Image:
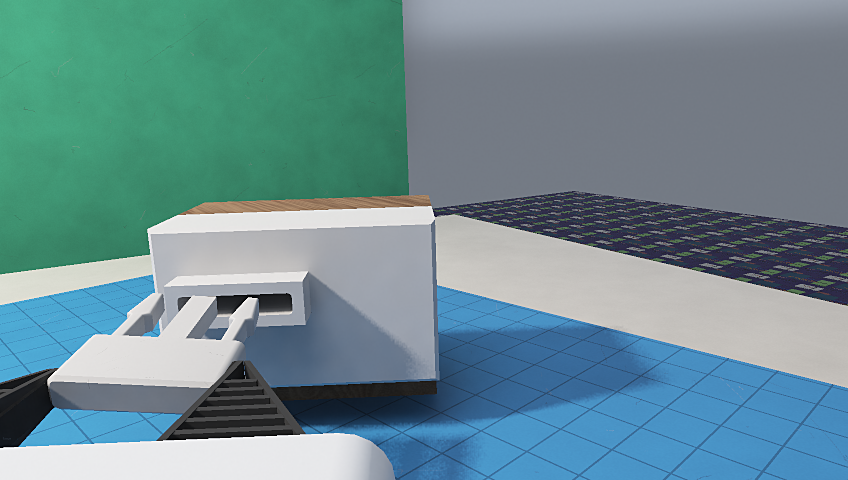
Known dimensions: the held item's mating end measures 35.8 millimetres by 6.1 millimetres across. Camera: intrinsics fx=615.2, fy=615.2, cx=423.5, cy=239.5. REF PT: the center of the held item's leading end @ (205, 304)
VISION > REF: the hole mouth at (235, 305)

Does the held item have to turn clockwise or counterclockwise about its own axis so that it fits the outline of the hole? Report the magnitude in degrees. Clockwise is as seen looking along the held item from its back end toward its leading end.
5° counterclockwise
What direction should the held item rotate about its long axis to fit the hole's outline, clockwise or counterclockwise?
Counterclockwise
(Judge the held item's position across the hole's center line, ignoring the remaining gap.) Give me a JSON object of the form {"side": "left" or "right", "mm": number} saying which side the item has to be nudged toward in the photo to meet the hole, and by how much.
{"side": "right", "mm": 5.5}
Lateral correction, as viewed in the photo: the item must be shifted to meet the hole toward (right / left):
Right
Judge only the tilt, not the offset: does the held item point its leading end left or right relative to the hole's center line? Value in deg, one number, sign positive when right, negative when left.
+1
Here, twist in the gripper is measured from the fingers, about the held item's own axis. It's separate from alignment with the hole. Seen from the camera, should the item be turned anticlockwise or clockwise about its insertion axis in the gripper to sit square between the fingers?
Anticlockwise
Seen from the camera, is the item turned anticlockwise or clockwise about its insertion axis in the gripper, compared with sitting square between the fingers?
Clockwise
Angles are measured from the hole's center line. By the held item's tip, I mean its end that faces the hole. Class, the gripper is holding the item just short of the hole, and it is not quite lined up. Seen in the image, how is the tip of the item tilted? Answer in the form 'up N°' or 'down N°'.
up 8°
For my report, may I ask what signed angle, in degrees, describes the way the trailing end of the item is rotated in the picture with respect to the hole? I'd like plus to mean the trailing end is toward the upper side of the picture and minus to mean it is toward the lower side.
-8°
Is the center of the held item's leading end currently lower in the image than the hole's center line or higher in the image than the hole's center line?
Higher
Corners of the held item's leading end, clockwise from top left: (151, 292), (258, 298), (259, 316), (153, 311)
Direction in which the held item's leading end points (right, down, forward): [-0.01, -0.33, 0.94]
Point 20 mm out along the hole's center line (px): (216, 327)
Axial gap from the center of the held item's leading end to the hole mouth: 1.20 cm
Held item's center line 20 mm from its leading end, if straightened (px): (182, 327)
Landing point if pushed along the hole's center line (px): (217, 293)
